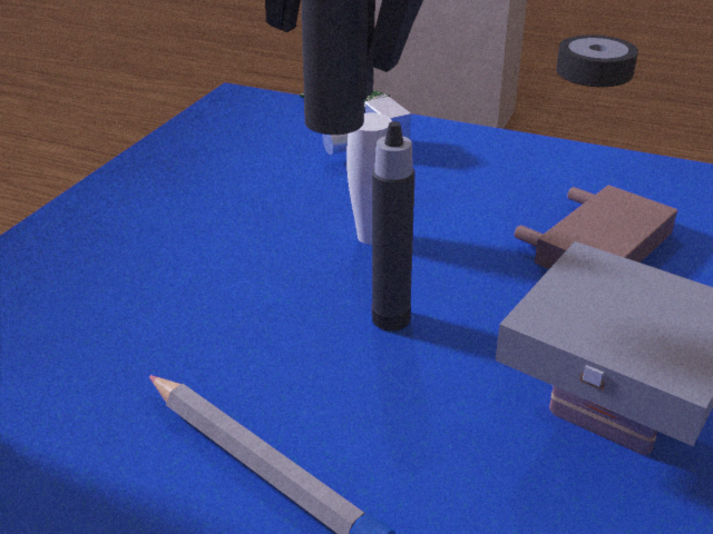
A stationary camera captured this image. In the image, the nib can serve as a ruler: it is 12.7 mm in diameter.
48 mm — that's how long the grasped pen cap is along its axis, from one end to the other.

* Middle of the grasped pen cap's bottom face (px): [334, 123]
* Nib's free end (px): [394, 123]
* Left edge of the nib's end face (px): [388, 123]
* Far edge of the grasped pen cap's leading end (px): [335, 111]
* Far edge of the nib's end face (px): [394, 121]
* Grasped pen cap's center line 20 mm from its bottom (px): [333, 54]
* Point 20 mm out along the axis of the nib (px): [395, 63]
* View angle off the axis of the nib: 65°
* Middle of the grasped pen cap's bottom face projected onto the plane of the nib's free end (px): [335, 161]

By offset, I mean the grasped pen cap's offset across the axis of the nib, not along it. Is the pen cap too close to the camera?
Yes.

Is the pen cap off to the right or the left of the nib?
It's off to the left.

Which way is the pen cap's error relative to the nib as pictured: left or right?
Left

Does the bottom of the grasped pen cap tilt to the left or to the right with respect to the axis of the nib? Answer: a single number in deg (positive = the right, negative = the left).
-1
